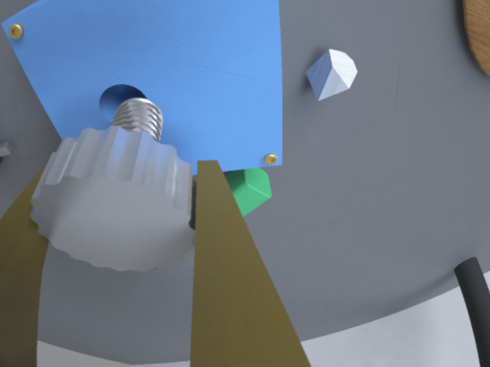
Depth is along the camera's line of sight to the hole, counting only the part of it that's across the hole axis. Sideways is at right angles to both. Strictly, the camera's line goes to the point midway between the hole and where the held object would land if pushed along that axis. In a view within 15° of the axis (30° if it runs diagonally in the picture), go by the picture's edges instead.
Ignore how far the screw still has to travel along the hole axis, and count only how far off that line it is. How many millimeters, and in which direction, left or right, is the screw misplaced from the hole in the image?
7.3 mm, right

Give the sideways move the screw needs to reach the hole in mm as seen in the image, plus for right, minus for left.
-7.3 mm

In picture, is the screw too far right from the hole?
Yes

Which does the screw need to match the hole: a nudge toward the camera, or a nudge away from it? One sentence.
It needs a nudge toward the camera.
